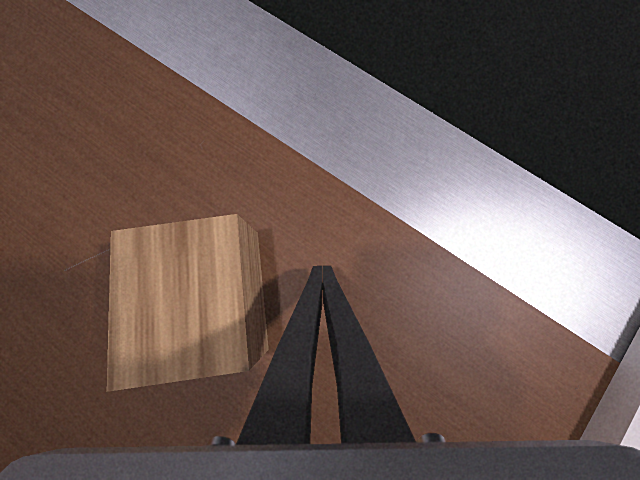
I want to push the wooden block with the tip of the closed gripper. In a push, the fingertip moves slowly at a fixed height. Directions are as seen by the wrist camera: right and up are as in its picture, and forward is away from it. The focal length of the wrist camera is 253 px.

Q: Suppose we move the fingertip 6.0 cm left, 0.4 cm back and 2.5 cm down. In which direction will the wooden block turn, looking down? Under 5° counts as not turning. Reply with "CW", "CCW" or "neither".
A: CW
